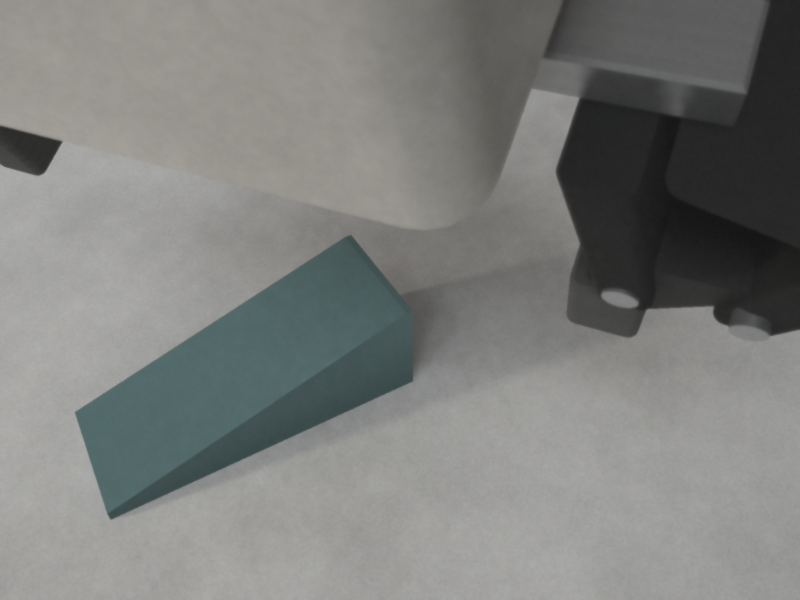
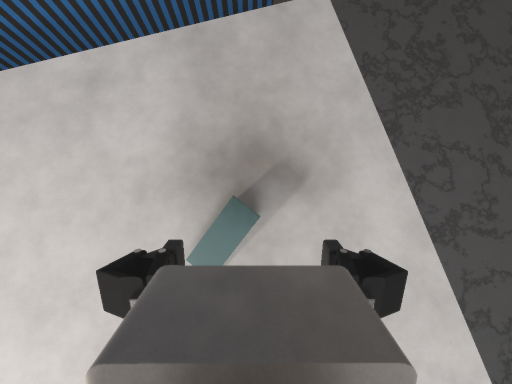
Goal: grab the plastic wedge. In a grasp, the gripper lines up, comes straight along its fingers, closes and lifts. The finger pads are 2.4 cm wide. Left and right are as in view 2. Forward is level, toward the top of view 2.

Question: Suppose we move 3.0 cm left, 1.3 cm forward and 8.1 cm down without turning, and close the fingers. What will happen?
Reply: It's held firmly, and lifts cleanly.

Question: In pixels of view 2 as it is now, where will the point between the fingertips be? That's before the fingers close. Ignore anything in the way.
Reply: (225, 235)

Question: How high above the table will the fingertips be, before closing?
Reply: 1.1 cm
